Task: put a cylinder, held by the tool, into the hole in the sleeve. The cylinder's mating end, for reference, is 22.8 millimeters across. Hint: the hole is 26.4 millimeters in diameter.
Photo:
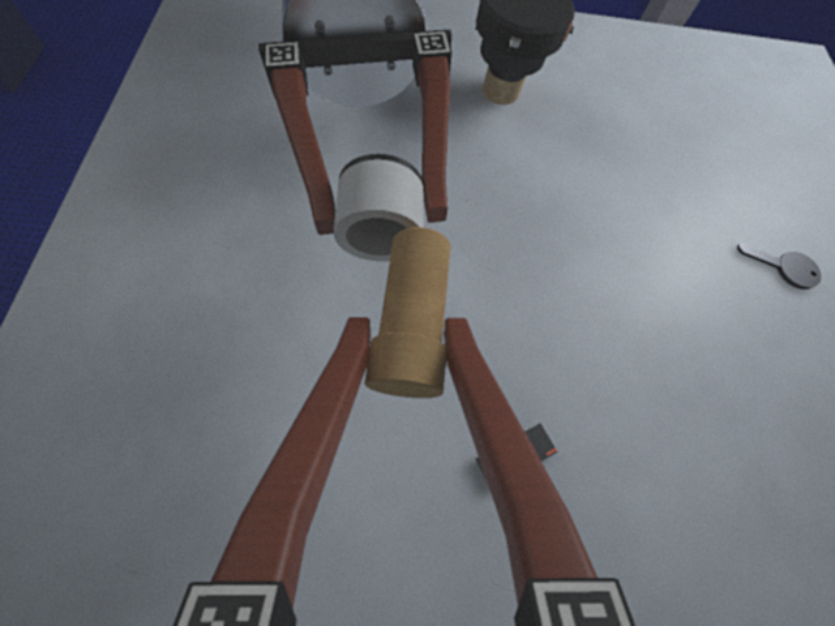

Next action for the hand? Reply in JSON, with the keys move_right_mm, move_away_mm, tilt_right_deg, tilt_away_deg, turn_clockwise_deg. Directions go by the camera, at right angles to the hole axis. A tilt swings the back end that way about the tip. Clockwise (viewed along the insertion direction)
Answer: {"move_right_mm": -17.1, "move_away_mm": 2.6, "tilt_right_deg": 7, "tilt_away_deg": -3, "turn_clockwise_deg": 0}
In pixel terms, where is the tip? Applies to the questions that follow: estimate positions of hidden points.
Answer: [422, 241]
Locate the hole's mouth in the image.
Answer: [379, 238]
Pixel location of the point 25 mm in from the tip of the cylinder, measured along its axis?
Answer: [414, 299]
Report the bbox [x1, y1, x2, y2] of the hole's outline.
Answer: [345, 217, 411, 255]
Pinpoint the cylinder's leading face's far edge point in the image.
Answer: [420, 254]
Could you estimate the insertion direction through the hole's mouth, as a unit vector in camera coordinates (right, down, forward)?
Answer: [0.00, -0.91, 0.41]
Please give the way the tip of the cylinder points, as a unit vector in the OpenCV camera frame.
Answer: [0.11, -0.92, 0.37]
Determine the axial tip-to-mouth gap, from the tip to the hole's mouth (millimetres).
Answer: 3.0
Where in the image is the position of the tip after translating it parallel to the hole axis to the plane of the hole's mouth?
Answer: [422, 235]
